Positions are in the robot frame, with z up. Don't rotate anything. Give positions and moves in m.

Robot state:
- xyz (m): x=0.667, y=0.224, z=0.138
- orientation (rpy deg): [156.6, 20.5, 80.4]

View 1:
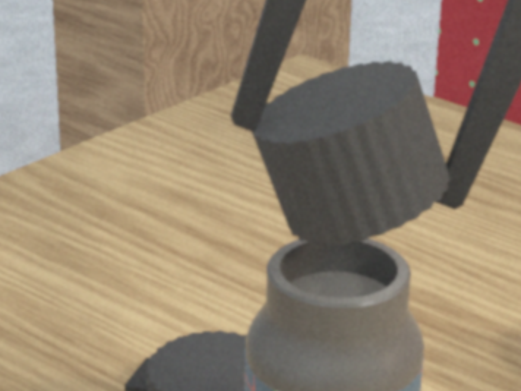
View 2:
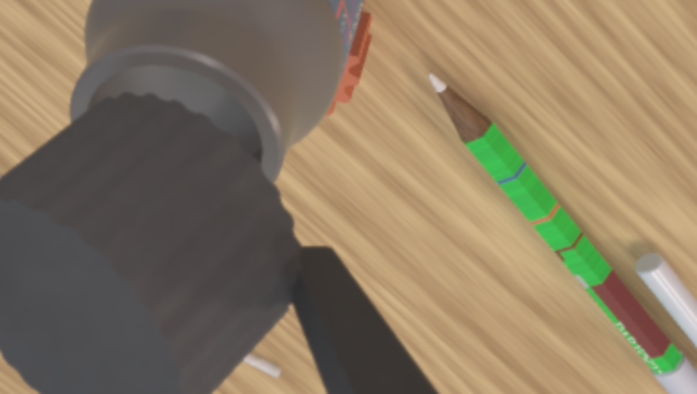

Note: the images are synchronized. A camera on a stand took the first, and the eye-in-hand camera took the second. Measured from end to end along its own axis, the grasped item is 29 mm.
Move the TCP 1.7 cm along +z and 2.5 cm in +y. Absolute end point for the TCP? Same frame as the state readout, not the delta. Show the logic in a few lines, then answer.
Now at x=0.667, y=0.224, z=0.138
Move by x=0.000, y=0.025, z=0.017
x: 0.667 + 0.000 = 0.667
y: 0.224 + 0.025 = 0.249
z: 0.138 + 0.017 = 0.155
Answer: x=0.667, y=0.249, z=0.155
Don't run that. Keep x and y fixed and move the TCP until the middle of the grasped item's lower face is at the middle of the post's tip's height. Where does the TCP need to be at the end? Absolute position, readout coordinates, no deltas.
x=0.667, y=0.224, z=0.119
